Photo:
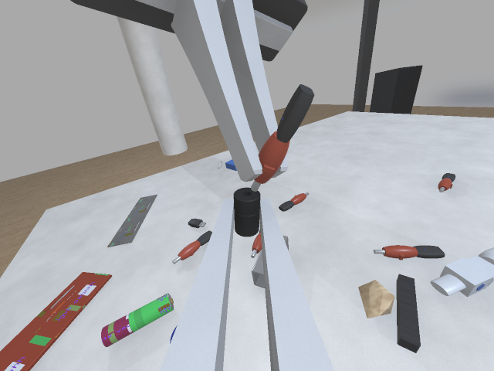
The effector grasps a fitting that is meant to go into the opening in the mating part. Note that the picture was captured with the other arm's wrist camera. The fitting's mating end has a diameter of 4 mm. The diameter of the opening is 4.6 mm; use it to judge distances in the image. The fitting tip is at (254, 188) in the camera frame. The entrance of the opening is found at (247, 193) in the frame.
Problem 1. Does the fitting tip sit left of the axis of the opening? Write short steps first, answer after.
Tip at (254, 188), opening at (247, 193)
Gap along the axis ≈ 0.9 mm
Pushed straight in, it lands at (254, 190)
Its miss has a component of 7.0 px right
Scale that way ≈ 1.88 px/mm
Offset = 7.0 / 1.88 = 3.7 mm
Final answer: no

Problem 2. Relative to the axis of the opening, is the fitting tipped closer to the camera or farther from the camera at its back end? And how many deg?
closer, 15°

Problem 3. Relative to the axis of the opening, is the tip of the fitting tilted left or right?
left

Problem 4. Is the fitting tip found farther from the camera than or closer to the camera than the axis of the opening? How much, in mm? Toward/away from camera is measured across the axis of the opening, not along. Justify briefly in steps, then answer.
Tip at (254, 188), opening at (247, 193)
Gap along the axis ≈ 0.9 mm
Pushed straight in, it lands at (254, 190)
Its miss has a component of 3.5 px farther from the camera
Scale that way ≈ 0.96 px/mm
Offset = 3.5 / 0.96 = 3.6 mm
Final answer: farther, 3.6 mm
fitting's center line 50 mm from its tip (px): (302, 98)
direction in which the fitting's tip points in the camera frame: [-0.33, 0.68, 0.65]
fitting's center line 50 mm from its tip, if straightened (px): (256, 83)
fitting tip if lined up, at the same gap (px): (247, 192)
